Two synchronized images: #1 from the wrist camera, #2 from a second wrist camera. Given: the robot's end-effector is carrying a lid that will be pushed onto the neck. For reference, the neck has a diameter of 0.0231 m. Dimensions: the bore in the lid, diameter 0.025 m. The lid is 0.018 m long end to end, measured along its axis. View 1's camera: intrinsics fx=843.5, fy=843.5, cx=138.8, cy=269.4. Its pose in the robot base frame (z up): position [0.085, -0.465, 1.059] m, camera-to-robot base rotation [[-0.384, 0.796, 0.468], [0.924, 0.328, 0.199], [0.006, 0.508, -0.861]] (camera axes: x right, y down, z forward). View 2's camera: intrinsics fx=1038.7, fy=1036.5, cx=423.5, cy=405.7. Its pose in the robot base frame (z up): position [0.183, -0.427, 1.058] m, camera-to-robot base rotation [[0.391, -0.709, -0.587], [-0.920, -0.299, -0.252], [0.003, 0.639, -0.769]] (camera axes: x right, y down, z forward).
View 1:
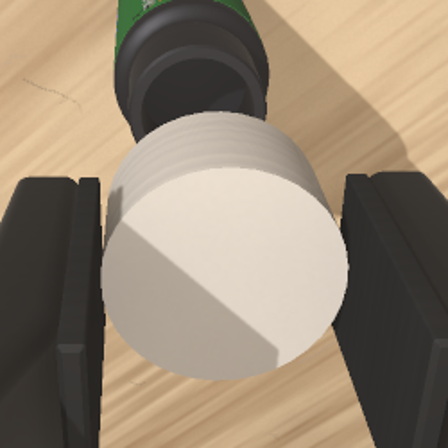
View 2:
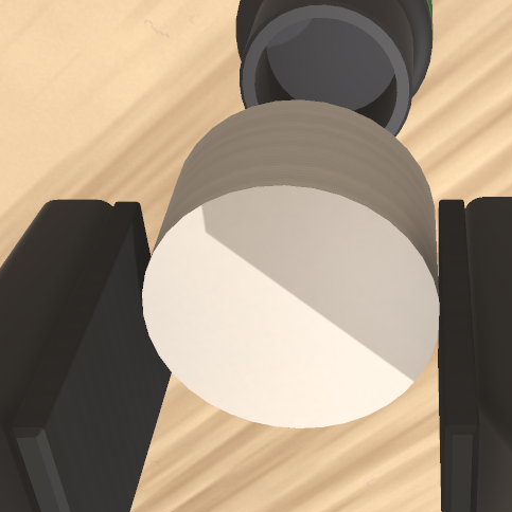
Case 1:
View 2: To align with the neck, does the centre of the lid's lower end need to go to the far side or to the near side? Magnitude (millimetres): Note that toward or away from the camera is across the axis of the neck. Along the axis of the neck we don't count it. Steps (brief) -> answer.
View 2: leading end at (305, 222), neck at (326, 89)
View 1: leading end at (212, 212), neck at (197, 114)
Let g be the gap along the axis, d the offset away from view 2's camera, and s the offset to the right in view 2
s ≈ 0.3 mm
In view 2 it looks 13.7 mm out along the axis: 0.39 g + 0.92 d = 13.7
In view 1 it looks 12.7 mm out along the axis: 0.35 g - 0.85 d - 0.38 s = 12.7
Solving: g = 35.9 mm, d = -0.3 mm
Answer: 0.3 mm to the far side
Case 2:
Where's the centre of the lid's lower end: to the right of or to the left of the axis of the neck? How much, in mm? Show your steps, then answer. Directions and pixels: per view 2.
Leading end at (305, 222), neck at (326, 89)
Gap along the axis ≈ 35.7 mm
Pushed straight on, it lands at (328, 87)
Its miss has a component of 2.1 px right
Scale that way ≈ 7.61 px/mm
Offset = 2.1 / 7.61 = 0.3 mm
Answer: 0.3 mm right
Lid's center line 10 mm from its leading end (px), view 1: (218, 249)
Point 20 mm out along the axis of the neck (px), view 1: (206, 162)
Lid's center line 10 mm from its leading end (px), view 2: (298, 273)
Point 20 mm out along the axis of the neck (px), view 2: (314, 157)
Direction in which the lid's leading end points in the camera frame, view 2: [-0.01, -0.65, 0.76]
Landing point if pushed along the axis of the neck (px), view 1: (195, 116)
